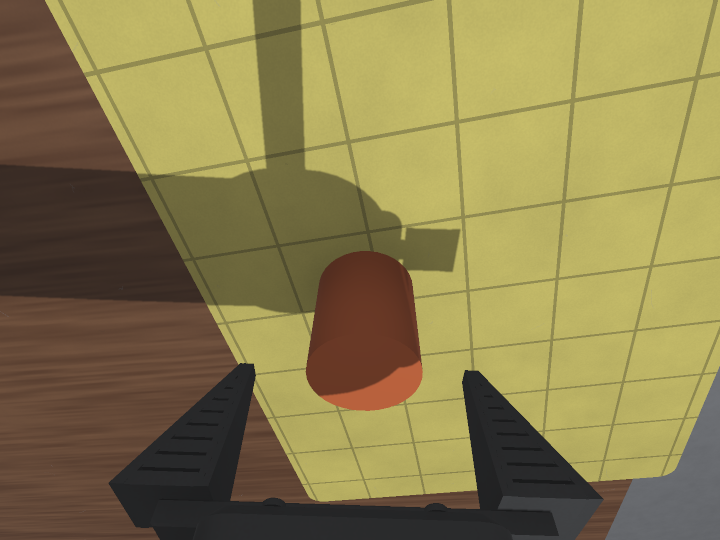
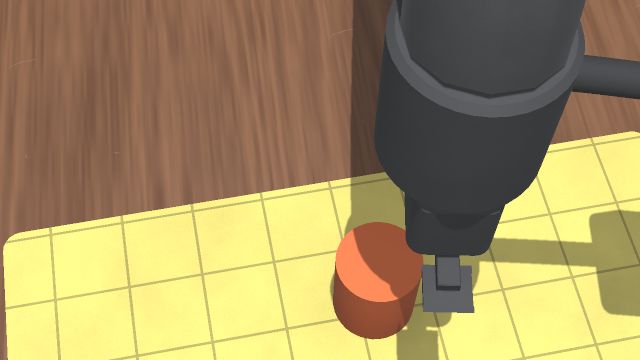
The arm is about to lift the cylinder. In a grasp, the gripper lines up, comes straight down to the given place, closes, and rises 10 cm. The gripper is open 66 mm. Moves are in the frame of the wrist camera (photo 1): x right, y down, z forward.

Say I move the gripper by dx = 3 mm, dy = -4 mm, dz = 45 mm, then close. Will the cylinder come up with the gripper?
Yes.
